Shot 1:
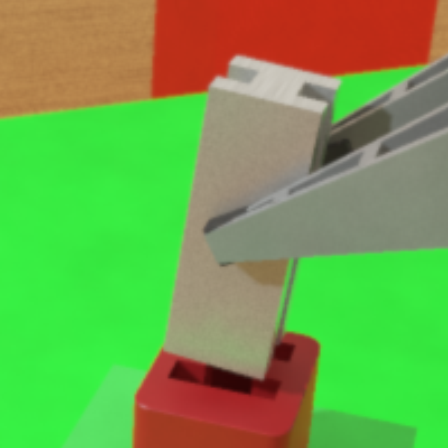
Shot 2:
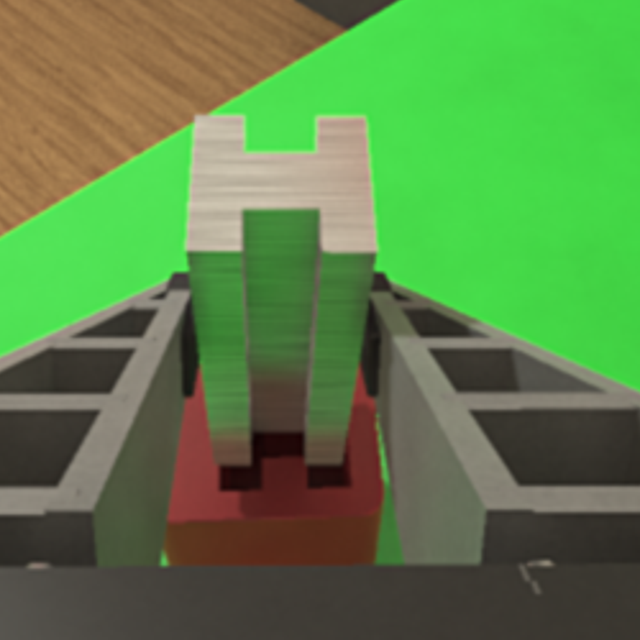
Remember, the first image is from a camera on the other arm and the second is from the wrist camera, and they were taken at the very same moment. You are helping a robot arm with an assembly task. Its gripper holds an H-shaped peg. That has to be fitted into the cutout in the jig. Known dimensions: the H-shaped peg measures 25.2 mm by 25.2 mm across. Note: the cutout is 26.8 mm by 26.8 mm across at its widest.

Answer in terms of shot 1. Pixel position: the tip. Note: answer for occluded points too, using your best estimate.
[225, 341]

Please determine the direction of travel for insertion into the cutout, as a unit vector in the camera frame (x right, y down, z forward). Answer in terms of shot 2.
[0.02, 0.62, 0.79]

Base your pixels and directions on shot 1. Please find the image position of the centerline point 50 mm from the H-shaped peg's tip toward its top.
[262, 156]

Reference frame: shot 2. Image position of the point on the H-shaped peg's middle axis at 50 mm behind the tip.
[279, 259]

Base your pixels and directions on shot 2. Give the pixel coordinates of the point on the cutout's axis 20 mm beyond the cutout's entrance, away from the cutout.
[280, 377]

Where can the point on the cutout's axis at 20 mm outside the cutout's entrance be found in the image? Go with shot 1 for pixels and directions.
[239, 291]

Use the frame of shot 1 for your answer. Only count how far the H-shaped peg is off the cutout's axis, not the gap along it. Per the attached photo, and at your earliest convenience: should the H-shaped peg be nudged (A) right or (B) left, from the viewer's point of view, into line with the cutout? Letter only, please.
A

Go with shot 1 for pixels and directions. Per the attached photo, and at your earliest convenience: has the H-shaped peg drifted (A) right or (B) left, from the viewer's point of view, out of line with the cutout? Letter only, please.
B

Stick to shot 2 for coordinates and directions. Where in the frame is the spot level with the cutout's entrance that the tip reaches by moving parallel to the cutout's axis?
[278, 423]

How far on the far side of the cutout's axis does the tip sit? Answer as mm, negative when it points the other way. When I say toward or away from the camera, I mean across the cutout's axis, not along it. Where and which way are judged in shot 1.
-0.6

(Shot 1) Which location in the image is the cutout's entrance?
[233, 360]

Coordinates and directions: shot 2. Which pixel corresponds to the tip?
[277, 408]

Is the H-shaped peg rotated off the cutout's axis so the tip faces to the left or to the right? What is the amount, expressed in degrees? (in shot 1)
left, 5°

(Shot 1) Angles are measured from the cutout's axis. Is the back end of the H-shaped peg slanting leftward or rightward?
It slants rightward.

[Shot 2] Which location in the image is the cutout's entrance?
[283, 431]

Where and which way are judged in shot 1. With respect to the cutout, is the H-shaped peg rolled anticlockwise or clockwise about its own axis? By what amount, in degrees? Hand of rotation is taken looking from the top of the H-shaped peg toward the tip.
clockwise, 1°

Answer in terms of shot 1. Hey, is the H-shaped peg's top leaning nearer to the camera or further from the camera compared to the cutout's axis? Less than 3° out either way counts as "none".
none

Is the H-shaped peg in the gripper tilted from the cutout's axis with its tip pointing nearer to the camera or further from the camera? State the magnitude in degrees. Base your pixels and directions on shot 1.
nearer, 1°

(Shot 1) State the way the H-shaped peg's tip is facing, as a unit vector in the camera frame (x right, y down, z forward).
[-0.14, 0.88, 0.45]

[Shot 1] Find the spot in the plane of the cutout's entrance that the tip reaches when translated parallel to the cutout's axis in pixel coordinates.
[224, 361]
